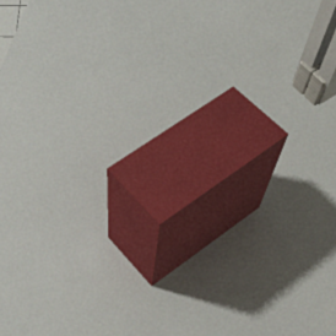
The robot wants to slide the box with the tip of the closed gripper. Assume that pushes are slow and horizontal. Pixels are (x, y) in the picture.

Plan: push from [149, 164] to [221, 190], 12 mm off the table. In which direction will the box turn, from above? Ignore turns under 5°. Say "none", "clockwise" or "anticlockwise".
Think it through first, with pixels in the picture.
In the picture, it goes mostly right.
The center of mass is at [190, 189]. Projected to the push's height, it's at [186, 209].
The push's line passes above the center of mass.
Pushing right, above the center of mass, turns it clockwise.
Answer: clockwise
